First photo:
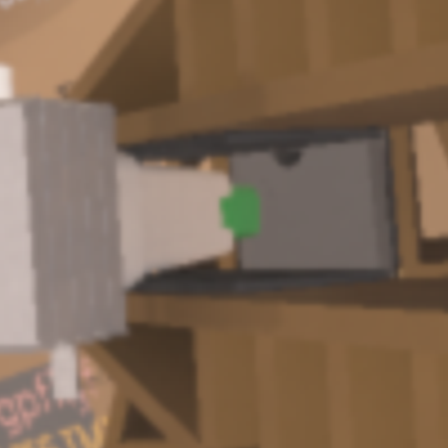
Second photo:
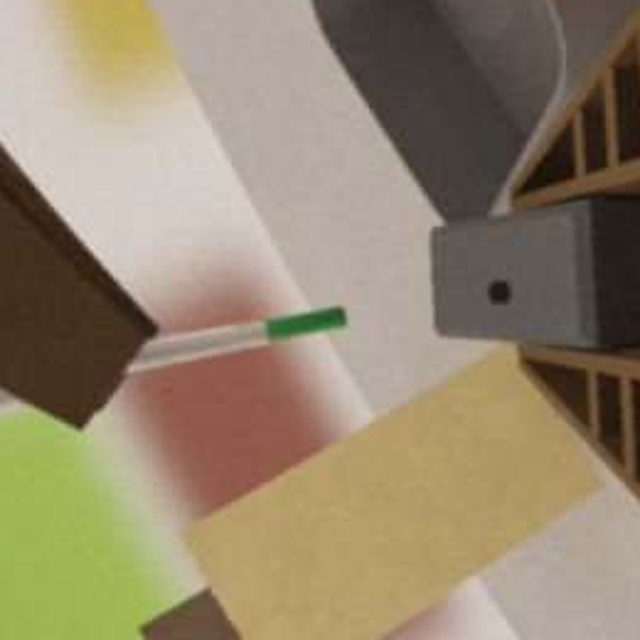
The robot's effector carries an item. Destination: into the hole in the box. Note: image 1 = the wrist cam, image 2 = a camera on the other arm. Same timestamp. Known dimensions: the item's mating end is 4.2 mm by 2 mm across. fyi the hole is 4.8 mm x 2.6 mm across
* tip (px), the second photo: [344, 316]
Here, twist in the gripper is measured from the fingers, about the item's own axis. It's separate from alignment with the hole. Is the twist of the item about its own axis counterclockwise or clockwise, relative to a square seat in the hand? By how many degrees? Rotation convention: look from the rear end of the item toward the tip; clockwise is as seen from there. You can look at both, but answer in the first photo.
0°
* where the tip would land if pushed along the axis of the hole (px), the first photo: [273, 163]
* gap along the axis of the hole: 18.4 mm
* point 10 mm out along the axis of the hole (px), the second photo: [414, 297]
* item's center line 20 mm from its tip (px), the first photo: [166, 216]
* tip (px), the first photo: [248, 211]
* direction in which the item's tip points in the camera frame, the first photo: [0.34, -0.02, 0.94]
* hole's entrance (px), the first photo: [286, 141]
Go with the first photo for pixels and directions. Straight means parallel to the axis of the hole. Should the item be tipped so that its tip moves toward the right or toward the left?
Its tip should move toward the left.
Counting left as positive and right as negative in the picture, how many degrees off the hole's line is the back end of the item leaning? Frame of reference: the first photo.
9°
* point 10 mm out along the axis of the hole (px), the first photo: [273, 164]
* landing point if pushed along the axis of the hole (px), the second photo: [508, 304]
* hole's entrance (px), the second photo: [498, 292]
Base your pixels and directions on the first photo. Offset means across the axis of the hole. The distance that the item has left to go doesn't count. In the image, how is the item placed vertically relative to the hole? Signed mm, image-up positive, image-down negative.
-2.1 mm
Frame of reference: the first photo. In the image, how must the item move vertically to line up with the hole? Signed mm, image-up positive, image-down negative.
+2.1 mm
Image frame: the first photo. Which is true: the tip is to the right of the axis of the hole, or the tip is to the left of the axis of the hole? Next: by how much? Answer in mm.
1.1 mm left
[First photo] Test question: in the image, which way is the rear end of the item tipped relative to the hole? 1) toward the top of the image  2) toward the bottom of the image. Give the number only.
1
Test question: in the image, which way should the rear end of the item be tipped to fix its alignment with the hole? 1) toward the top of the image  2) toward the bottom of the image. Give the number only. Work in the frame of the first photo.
2
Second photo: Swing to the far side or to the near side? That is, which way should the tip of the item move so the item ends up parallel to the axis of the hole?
far side
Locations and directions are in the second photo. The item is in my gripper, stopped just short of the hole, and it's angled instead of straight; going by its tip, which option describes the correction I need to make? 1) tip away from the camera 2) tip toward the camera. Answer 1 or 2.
1
